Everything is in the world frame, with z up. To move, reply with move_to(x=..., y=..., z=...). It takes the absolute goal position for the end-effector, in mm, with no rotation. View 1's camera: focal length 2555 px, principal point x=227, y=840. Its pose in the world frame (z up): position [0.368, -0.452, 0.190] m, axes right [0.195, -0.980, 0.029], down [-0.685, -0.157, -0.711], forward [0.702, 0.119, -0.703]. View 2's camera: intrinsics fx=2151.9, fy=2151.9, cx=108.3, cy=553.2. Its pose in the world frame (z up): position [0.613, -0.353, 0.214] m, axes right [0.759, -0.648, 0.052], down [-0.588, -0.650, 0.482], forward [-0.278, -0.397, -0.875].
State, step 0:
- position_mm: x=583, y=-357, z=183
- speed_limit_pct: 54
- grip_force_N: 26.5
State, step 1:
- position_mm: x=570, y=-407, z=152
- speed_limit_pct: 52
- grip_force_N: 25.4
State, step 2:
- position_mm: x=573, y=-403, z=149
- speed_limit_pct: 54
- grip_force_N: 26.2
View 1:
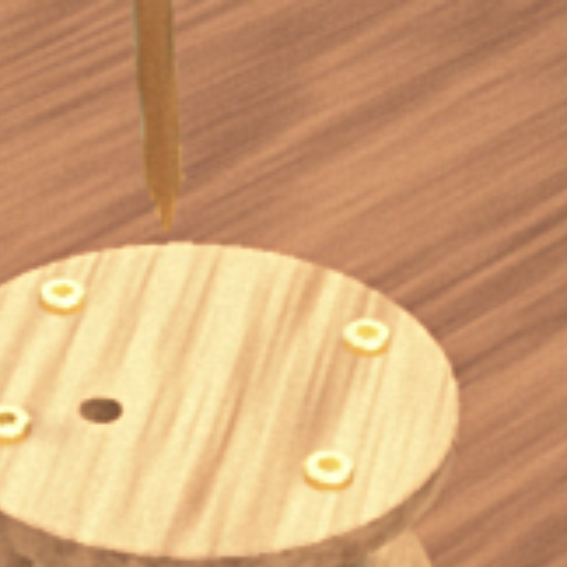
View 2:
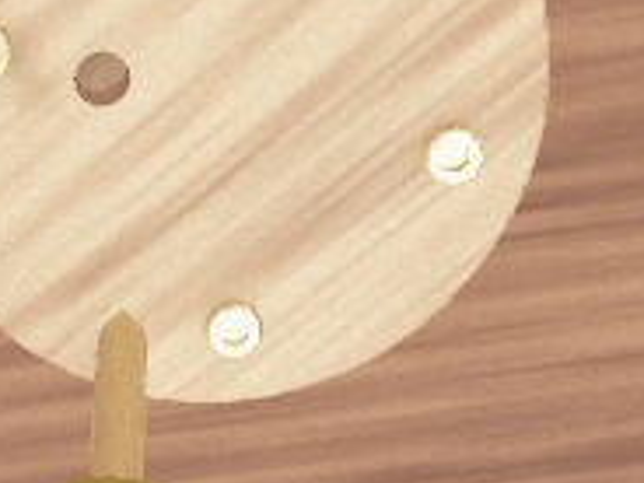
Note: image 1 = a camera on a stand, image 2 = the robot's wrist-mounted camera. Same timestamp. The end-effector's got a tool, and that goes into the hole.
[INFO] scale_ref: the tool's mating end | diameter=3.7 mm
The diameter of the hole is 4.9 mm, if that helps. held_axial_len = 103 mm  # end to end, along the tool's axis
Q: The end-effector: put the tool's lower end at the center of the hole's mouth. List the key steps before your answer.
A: Now at x=573, y=-403, z=149
Move by x=7, y=8, z=-27
x: 573 + 7 = 580
y: -403 + 8 = -395
z: 149 - 27 = 122
Final answer: move_to(x=580, y=-395, z=122)
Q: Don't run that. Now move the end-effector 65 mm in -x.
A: move_to(x=508, y=-403, z=149)
